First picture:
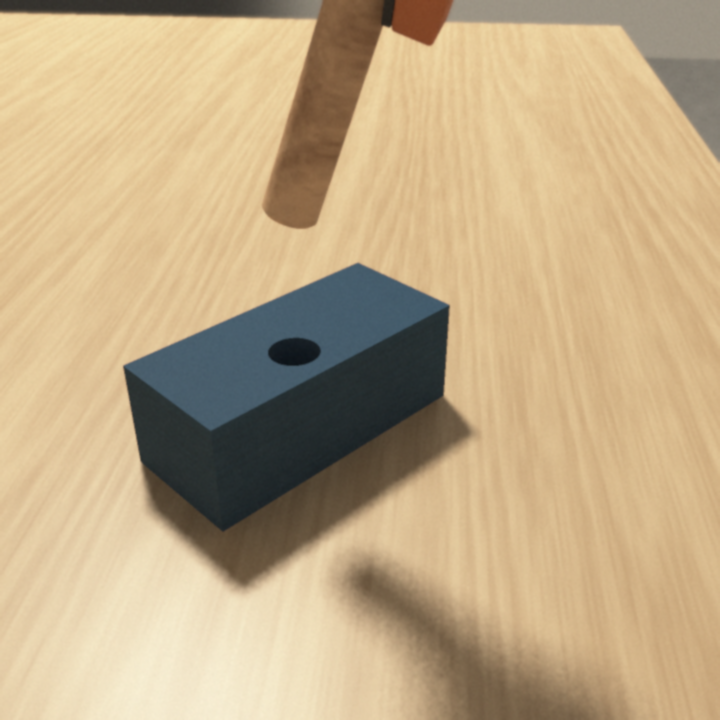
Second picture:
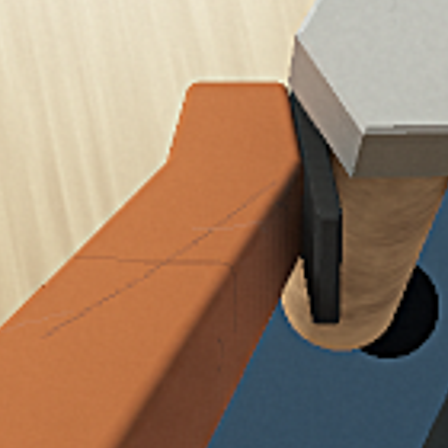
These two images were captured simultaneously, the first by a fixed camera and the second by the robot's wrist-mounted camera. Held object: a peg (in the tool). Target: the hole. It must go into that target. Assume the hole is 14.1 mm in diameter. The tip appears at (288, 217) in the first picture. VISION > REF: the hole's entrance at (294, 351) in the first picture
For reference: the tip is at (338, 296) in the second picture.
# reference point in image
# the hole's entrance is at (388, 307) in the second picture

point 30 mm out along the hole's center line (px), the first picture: (289, 249)
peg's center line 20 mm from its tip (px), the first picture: (313, 138)
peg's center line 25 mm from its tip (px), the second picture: (358, 231)
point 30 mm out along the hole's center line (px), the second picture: (342, 278)
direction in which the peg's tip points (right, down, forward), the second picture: [0.00, 0.38, 0.92]
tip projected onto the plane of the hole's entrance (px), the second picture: (400, 332)
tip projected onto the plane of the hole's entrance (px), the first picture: (295, 359)
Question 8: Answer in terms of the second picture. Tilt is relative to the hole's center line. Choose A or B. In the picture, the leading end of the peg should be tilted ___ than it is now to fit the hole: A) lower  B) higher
B
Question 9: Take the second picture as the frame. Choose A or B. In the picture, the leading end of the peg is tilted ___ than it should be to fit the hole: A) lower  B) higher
A
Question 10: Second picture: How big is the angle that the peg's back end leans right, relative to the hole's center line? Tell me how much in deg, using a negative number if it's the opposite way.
+17
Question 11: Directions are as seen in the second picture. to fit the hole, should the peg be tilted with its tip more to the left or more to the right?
right
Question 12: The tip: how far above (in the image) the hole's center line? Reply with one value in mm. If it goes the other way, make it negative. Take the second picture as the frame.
-3
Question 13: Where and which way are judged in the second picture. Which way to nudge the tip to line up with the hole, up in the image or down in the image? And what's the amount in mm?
3 mm up
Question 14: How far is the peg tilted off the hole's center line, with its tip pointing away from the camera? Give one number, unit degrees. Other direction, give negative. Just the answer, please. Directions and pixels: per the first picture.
-1
